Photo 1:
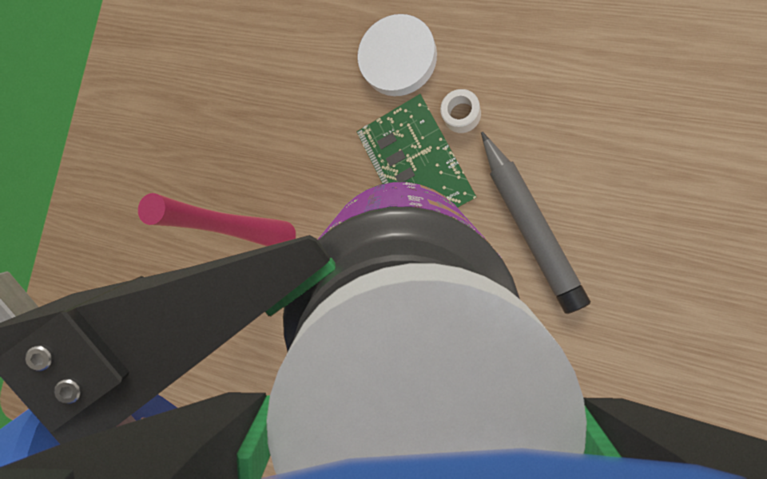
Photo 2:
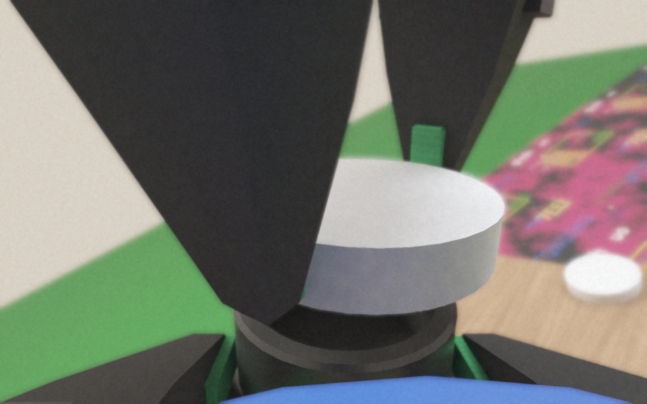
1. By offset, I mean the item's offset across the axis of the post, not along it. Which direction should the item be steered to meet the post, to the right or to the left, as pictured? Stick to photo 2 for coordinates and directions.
It should be steered to the left.
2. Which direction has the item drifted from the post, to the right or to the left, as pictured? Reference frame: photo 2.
It has drifted to the right.
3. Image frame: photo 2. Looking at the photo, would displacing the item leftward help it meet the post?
Yes
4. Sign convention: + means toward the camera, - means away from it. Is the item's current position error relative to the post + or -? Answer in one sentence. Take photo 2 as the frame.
The error is -.
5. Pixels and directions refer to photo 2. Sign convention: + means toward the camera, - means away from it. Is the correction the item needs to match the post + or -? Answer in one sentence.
The correction is +.
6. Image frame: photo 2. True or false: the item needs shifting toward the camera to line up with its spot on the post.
True
